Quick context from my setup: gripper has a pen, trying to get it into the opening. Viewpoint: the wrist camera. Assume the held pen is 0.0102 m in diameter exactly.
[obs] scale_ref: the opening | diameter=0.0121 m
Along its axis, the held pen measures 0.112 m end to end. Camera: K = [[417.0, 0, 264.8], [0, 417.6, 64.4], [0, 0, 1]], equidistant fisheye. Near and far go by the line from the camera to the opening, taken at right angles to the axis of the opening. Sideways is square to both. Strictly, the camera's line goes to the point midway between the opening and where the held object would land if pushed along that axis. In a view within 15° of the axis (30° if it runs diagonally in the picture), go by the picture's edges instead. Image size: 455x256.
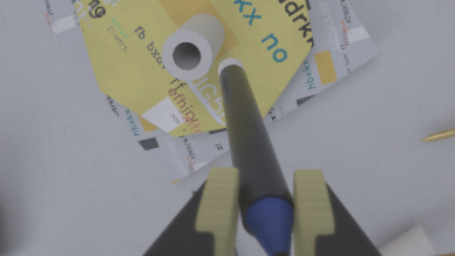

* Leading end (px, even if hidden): (230,69)
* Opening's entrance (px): (186,56)
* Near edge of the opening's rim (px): (193,44)
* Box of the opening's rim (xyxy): [172, 42, 200, 70]
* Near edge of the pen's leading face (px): (235,60)
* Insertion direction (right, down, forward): [0.01, -0.27, 0.96]
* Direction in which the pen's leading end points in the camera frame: [-0.15, -0.26, 0.95]
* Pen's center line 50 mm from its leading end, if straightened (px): (214,118)
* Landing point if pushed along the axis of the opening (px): (232,64)
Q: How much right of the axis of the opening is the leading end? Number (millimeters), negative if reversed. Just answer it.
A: +18.2
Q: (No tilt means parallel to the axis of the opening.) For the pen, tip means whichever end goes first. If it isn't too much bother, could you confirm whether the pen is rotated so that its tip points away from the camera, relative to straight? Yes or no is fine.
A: Yes
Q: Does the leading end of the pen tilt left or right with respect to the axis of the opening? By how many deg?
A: Left, 8°
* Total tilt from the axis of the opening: 9°
